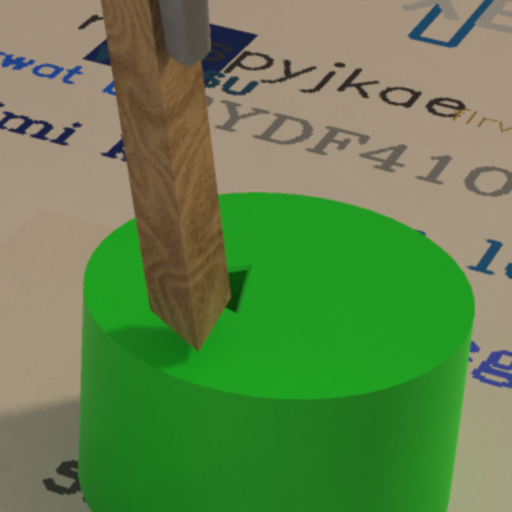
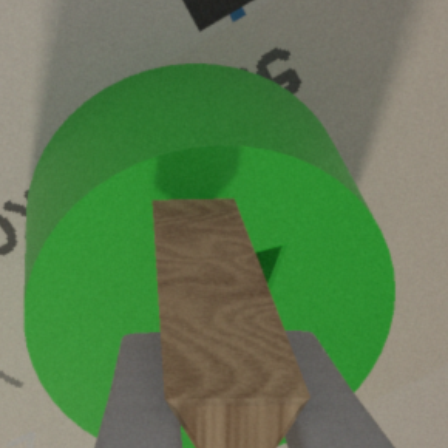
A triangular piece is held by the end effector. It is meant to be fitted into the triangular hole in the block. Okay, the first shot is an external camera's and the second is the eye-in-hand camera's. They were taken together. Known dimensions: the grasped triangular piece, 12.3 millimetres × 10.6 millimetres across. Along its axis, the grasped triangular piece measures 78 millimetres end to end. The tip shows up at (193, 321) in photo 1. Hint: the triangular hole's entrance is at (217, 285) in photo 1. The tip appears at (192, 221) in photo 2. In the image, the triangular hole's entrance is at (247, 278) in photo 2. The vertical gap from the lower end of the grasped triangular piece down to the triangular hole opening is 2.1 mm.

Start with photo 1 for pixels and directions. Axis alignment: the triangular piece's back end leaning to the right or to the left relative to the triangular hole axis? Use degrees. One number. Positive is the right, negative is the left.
-8

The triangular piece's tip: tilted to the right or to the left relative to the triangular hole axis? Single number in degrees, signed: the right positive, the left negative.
8

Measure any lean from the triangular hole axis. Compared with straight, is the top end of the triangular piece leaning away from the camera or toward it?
Toward

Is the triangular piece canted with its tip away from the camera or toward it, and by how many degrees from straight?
Tip away from the camera, 12°

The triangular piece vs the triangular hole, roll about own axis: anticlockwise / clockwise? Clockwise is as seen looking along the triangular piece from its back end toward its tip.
Clockwise

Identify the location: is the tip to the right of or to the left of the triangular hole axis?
Left

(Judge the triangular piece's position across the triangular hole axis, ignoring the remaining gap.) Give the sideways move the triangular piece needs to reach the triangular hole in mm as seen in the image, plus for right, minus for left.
+3 mm

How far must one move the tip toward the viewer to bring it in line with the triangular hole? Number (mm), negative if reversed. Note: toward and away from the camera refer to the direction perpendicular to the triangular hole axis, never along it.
-14

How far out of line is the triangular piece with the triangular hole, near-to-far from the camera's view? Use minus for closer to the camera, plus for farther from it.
-14 mm
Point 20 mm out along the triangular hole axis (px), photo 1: (225, 171)
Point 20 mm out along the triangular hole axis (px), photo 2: (268, 348)
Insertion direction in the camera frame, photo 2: [-0.05, -0.57, 0.82]
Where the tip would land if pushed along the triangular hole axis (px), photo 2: (191, 215)
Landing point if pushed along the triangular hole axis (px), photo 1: (192, 333)

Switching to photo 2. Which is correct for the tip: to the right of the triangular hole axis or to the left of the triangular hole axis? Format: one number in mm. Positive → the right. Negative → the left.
-6
